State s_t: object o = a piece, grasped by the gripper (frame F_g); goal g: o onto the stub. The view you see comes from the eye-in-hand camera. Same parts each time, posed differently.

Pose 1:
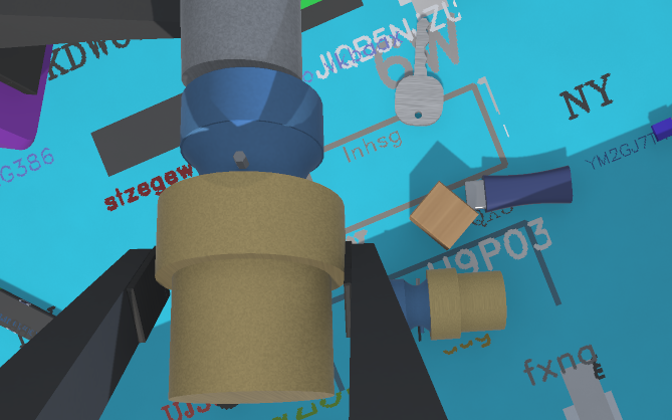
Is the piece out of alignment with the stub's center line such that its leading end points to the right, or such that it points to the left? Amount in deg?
right, 1°
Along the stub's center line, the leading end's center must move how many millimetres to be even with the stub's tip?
4.8 mm

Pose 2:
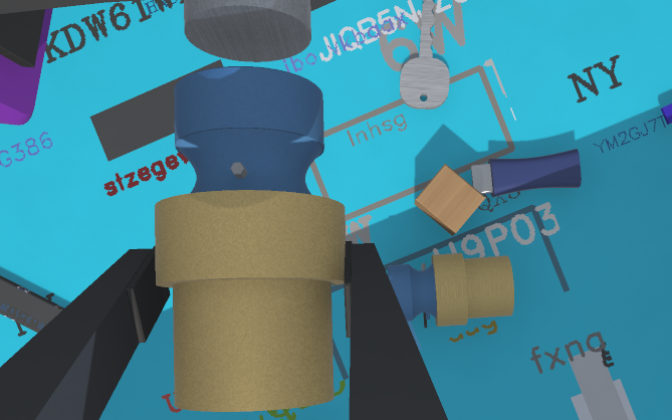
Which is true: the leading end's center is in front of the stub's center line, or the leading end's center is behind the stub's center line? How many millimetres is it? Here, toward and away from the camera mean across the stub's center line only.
0.0 mm
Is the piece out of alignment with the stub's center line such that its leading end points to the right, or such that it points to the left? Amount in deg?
0°
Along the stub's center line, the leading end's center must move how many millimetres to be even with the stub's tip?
11.8 mm

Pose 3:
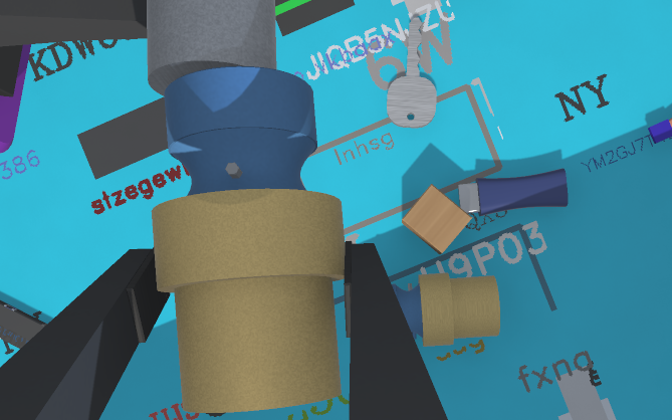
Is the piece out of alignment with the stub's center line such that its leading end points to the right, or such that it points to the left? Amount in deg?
left, 3°
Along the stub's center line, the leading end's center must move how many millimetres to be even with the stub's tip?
1.9 mm

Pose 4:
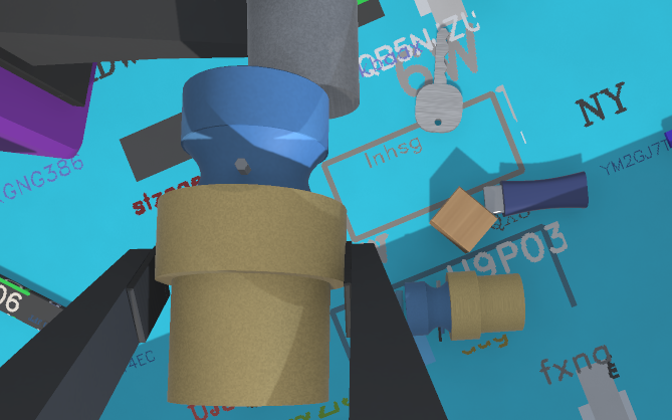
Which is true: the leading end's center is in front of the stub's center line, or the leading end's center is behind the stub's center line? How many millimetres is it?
in front, 13.8 mm
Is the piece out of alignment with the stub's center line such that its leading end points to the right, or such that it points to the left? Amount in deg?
right, 2°
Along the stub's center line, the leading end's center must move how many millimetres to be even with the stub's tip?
3.8 mm
